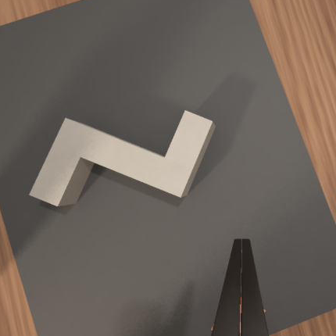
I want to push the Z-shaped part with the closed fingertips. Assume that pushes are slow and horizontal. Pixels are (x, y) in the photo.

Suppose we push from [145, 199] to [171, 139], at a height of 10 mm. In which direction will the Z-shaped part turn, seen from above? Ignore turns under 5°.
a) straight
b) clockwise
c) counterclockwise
c
